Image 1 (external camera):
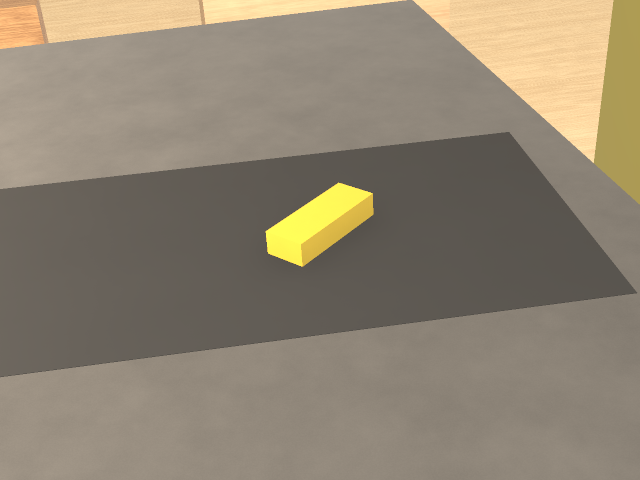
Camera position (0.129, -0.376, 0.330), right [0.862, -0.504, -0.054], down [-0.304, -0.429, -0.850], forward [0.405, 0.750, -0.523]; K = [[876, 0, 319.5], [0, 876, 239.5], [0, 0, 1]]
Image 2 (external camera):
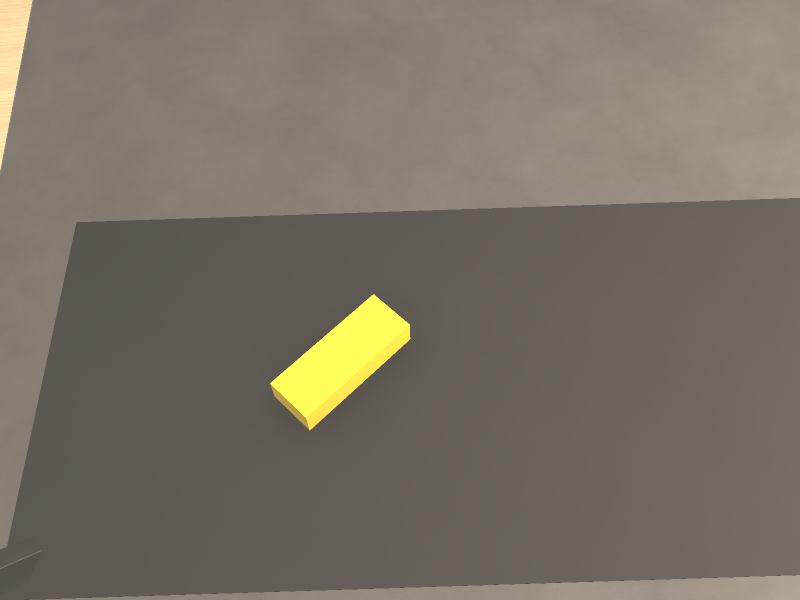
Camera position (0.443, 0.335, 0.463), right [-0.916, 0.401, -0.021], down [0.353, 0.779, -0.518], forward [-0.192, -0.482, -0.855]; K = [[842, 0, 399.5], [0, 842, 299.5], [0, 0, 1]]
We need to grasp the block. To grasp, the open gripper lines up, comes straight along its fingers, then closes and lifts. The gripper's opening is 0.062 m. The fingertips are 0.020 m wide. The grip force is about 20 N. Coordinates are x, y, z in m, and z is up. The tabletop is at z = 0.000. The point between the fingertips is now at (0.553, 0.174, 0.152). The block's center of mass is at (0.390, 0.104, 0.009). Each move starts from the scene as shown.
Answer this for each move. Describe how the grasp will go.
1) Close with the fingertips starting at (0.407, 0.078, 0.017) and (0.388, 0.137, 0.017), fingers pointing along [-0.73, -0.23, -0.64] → It's held firmly, and lifts cleanly.
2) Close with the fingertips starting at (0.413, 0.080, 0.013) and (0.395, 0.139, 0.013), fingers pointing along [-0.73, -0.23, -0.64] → It's held firmly, and lifts cleanly.
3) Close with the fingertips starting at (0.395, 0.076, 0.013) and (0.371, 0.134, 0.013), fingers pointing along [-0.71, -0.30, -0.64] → It's held firmly, and lifts cleanly.
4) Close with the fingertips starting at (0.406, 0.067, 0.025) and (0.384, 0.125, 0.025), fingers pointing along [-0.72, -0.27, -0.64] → It slips out as the fingers close.
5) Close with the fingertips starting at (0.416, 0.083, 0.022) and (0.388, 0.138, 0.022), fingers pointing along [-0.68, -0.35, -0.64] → It's held firmly, and lifts cleanly.
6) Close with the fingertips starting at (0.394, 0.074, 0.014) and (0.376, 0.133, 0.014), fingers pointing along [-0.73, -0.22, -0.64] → It's held firmly, and lifts cleanly.
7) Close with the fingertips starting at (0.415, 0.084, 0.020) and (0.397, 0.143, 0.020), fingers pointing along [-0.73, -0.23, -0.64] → It's held firmly, and lifts cleanly.
